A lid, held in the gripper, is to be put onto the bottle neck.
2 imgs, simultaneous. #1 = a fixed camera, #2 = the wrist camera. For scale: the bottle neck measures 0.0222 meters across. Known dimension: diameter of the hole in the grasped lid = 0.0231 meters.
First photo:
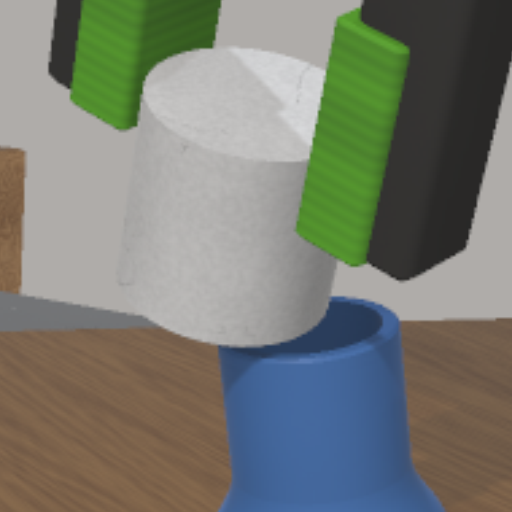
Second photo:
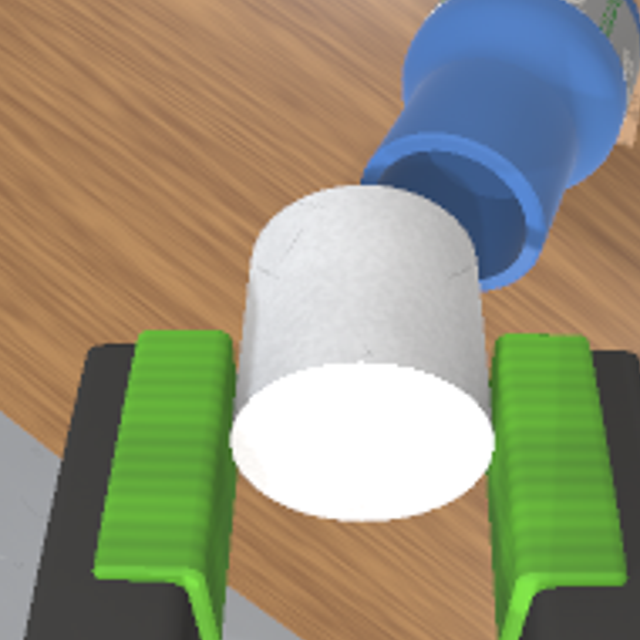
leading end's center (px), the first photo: [222, 284]
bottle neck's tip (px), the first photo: [307, 326]
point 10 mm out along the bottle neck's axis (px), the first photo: [300, 248]
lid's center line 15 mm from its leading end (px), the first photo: [241, 179]
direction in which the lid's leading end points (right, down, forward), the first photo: [-0.14, 0.84, 0.53]
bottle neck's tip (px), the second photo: [449, 218]
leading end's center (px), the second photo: [364, 271]
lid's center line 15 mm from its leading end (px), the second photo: [363, 370]
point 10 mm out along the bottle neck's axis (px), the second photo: [421, 272]
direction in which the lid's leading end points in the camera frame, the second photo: [0.03, -0.78, 0.63]
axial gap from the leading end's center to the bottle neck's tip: 6.1 mm
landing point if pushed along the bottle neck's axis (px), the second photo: [382, 240]
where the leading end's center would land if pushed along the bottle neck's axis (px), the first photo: [227, 332]

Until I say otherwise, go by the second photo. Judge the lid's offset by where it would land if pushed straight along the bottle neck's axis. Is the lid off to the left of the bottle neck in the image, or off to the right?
It's off to the left.

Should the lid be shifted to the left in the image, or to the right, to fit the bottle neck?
It should be shifted to the right.

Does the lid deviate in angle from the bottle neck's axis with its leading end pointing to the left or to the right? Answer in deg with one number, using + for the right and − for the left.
-20

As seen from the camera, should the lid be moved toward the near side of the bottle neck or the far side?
near

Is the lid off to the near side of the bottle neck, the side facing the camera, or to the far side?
far

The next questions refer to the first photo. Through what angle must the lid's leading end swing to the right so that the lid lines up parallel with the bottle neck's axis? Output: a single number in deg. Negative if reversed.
14

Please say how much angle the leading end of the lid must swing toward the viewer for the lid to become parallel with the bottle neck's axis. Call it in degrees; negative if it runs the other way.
15

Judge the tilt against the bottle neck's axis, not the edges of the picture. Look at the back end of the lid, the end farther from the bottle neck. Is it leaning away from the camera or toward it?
Toward it
